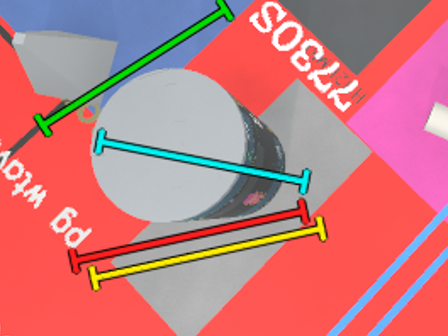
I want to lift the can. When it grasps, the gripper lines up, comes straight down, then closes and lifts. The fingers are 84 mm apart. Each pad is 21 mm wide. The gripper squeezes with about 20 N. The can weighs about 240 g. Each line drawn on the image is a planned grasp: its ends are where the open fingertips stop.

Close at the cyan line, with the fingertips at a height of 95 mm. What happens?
It's held firmly, and lifts cleanly.
